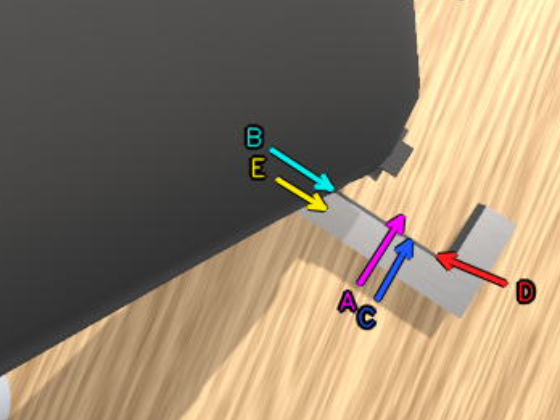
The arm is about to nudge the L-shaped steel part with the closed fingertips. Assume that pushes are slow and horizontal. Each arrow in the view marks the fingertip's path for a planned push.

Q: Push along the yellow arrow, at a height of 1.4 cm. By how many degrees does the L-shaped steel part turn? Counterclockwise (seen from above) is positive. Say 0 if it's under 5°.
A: 0
